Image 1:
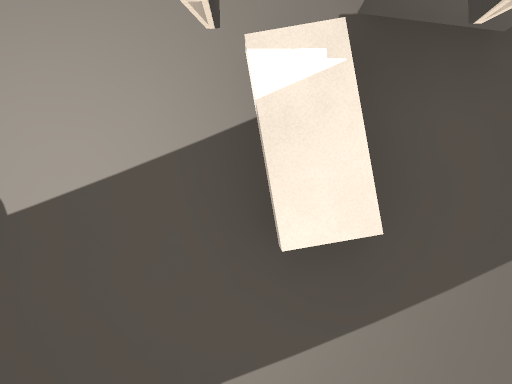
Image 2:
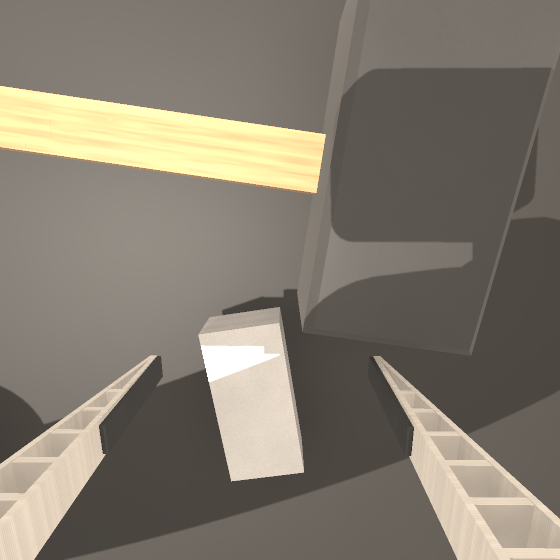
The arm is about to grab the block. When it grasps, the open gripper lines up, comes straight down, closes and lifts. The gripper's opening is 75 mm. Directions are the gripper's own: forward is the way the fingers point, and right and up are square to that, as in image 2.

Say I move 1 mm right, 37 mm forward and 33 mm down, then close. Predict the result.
It's held firmly, and lifts cleanly.
